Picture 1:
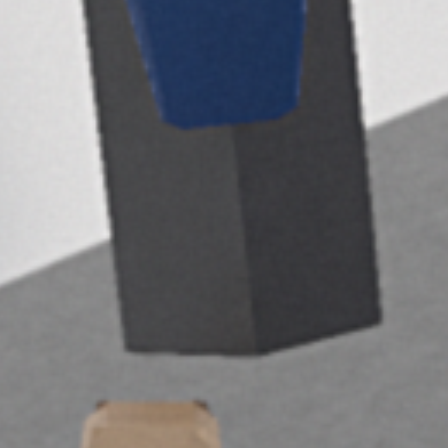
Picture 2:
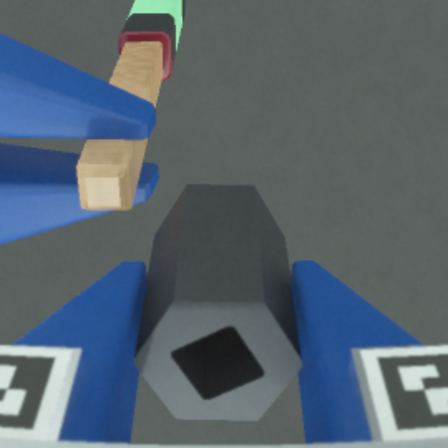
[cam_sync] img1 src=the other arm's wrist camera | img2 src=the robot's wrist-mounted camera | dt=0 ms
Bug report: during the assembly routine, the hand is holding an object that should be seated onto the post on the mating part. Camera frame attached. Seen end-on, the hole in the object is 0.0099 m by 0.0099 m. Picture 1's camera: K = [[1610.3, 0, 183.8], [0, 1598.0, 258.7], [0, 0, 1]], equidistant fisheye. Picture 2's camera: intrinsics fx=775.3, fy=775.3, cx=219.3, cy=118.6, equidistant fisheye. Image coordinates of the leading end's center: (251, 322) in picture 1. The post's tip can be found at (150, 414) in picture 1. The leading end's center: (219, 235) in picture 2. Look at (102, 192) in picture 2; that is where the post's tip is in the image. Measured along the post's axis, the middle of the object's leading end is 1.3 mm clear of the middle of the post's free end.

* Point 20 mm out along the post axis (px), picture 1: (149, 128)
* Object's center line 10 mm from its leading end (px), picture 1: (238, 202)
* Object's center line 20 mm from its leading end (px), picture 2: (219, 294)
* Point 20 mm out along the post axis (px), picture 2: (83, 257)
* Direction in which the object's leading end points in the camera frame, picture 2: [0.01, -0.32, 0.95]
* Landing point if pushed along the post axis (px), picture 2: (219, 231)
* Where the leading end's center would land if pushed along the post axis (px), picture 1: (251, 338)
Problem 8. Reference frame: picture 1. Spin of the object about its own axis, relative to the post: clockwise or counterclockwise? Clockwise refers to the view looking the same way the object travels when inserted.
Counterclockwise
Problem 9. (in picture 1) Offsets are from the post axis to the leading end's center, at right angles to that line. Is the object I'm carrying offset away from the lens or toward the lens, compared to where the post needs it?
It's offset away from the lens.
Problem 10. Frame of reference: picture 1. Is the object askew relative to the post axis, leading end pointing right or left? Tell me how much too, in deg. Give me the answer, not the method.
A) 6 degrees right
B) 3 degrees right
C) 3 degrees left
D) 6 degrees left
A
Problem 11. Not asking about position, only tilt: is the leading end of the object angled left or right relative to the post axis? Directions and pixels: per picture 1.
Right
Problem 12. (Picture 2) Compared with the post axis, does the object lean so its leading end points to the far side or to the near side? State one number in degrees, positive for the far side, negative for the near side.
+6
